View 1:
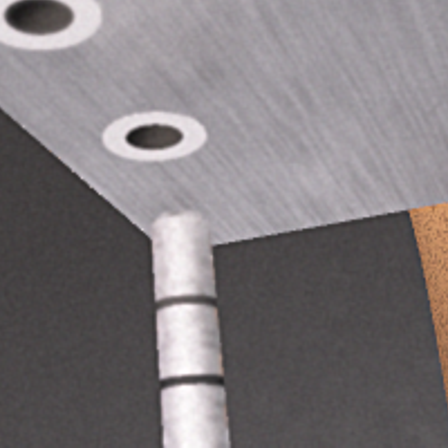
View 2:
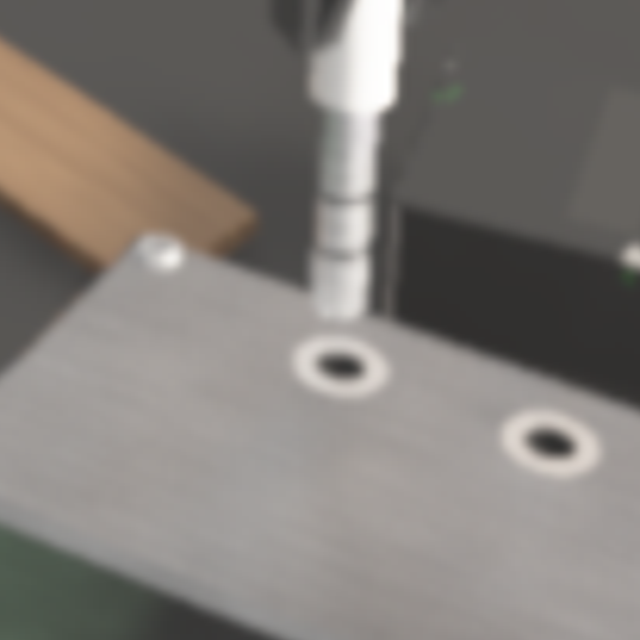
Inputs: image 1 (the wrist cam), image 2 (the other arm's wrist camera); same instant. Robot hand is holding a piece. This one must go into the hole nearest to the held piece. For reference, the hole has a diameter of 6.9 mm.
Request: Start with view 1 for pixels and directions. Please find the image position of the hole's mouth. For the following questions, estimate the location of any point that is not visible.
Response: [154, 137]

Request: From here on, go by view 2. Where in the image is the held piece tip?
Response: [337, 310]

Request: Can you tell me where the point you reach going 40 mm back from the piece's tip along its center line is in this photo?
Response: [355, 16]

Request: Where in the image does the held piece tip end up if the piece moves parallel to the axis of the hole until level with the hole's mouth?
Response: [327, 372]

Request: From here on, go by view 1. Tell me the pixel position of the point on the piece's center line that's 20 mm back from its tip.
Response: [194, 417]

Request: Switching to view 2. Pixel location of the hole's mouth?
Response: [340, 366]

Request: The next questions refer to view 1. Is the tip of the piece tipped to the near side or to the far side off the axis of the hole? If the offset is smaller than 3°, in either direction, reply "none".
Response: Near side

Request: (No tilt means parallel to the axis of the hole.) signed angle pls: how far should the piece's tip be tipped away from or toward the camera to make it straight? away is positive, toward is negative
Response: +5°

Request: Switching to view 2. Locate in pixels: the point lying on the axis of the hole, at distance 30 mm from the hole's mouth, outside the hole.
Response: [373, 164]

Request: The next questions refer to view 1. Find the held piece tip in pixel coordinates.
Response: [179, 216]

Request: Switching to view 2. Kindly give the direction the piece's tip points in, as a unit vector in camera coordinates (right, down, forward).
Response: [-0.04, 0.90, 0.43]

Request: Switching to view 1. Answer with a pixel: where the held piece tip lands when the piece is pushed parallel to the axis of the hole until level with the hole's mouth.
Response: [174, 136]

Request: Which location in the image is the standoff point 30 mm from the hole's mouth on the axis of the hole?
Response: [166, 419]

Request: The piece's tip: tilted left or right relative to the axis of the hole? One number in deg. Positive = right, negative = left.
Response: -1

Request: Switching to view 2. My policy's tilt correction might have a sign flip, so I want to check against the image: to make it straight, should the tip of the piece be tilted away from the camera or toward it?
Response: The tip should be tilted away from the camera.

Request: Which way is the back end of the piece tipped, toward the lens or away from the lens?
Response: Away from the lens
